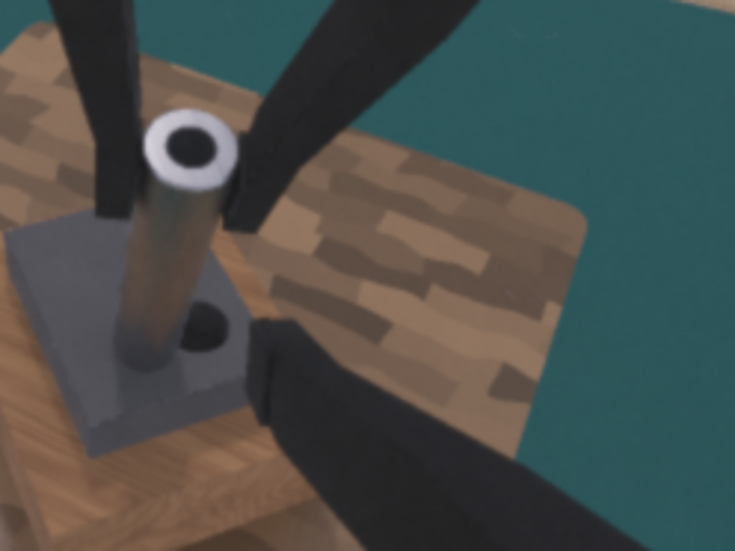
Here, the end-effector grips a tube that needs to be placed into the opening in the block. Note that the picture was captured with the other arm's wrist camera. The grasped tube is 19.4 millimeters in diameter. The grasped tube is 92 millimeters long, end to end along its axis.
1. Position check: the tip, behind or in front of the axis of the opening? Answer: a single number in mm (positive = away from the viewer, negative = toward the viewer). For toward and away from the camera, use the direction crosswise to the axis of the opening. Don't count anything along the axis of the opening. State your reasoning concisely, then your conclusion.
Tip at [145, 342], opening at [197, 326]
Gap along the axis ≈ 2.1 mm
Pushed straight in, it lands at [144, 346]
Its miss has a component of 27.1 px toward the viewer
Scale that way ≈ 2.65 px/mm
Offset = 27.1 / 2.65 = 10.2 mm
=> -10.2
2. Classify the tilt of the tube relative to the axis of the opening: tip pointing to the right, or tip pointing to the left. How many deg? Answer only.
Left, 4°
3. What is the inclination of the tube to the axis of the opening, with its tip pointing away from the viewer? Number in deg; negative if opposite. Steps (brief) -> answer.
Tip at [145, 342]
50 mm back along its center line: [165, 255]
If it were straight, that would be at [156, 221]
The difference has a component of 29.5 px toward the viewer
At about 3.0 px/mm, that's 29.5 / 3.0 = 9.8 mm
Its tail end leans asin(9.8 / 50) = 11° that way, so its tip points away from the viewer
=> 11
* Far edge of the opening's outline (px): [199, 300]
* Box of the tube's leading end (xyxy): [112, 313, 177, 372]
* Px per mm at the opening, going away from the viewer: 2.6
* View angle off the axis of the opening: 38°
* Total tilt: 12°
